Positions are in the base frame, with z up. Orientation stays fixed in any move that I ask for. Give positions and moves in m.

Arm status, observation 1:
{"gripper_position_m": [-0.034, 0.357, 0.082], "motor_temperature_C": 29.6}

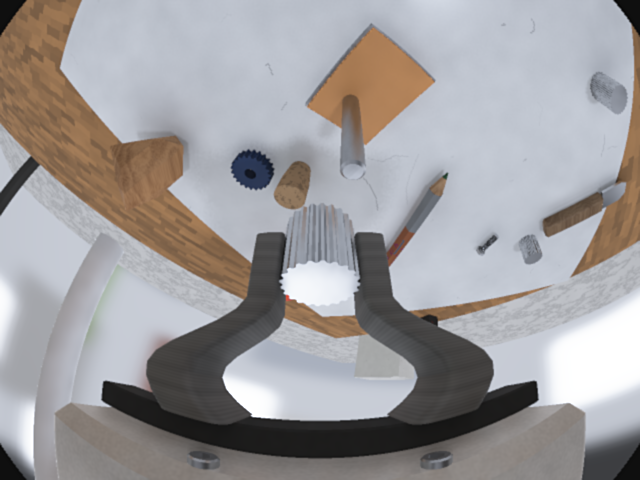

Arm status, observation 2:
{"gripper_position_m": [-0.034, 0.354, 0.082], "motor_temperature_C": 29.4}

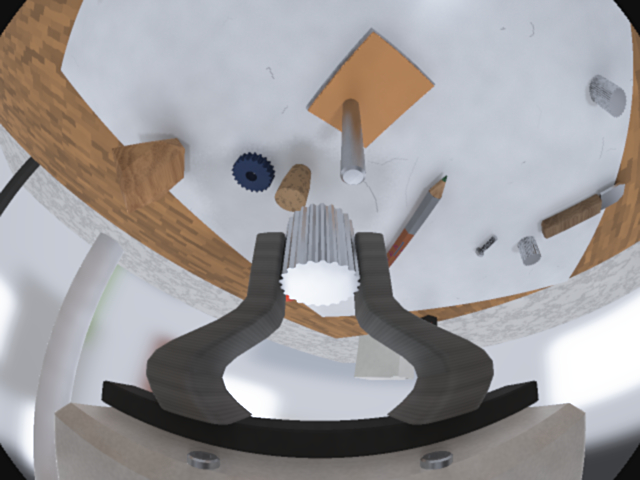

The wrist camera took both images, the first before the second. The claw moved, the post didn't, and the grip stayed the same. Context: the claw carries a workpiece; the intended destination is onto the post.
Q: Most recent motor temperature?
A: 29.4 C
